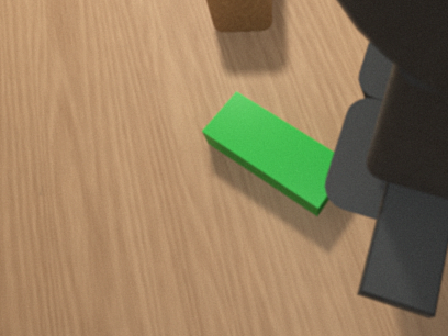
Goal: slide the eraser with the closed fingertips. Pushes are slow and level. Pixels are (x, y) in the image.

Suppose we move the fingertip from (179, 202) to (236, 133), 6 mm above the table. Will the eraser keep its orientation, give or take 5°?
No
